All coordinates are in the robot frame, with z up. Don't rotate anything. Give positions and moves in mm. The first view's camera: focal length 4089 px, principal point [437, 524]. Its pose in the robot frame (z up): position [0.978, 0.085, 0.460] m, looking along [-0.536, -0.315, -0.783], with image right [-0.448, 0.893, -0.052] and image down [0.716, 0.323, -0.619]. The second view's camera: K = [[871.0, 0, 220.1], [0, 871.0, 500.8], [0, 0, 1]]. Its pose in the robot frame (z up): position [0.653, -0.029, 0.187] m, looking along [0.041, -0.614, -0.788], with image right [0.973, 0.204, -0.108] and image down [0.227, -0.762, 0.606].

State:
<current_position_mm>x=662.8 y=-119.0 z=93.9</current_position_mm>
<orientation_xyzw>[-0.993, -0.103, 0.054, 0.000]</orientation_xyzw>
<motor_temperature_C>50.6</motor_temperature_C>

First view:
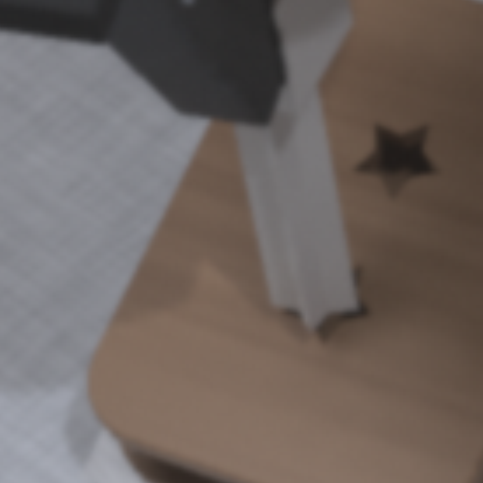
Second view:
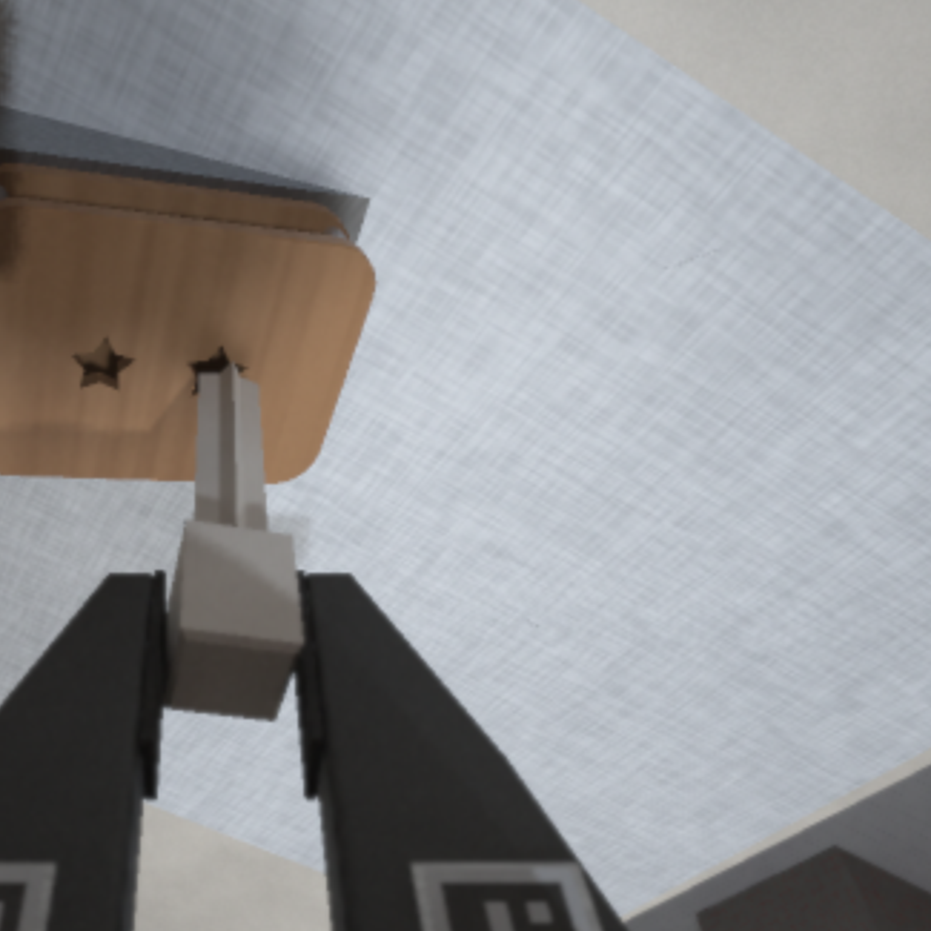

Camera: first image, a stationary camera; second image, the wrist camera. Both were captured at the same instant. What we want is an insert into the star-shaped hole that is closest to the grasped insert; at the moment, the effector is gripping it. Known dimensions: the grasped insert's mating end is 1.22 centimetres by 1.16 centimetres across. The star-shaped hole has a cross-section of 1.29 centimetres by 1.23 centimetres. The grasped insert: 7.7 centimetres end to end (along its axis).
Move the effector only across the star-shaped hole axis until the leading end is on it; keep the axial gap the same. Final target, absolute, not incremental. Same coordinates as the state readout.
x=661.3 y=-118.9 z=94.4
